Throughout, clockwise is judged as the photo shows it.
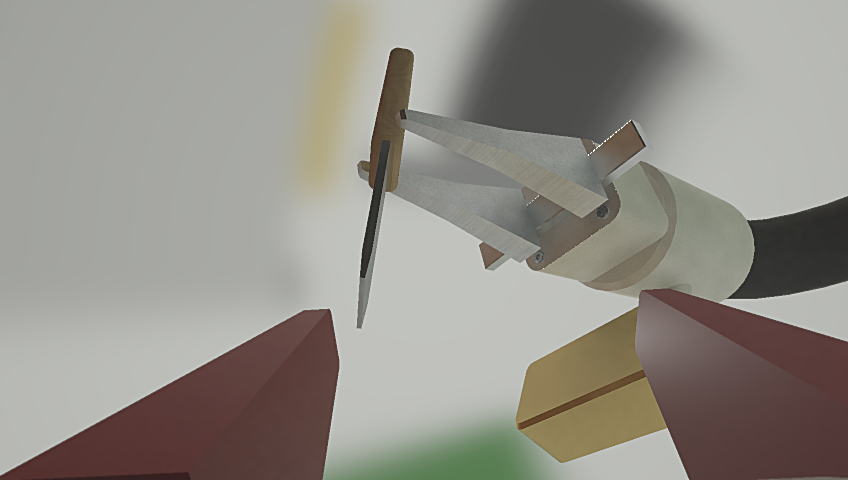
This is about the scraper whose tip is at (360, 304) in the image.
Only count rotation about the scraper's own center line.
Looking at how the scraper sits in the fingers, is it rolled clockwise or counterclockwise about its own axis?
counterclockwise
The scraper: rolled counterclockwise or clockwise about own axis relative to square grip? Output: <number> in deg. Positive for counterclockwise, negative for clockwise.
27
